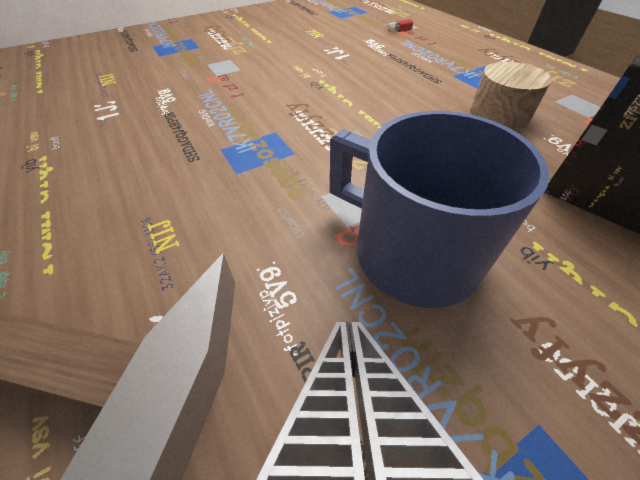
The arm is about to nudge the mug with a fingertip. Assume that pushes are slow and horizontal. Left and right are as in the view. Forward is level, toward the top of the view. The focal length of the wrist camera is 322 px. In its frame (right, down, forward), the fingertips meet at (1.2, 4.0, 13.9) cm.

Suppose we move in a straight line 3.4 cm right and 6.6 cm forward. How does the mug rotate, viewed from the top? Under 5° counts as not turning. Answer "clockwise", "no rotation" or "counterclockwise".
clockwise
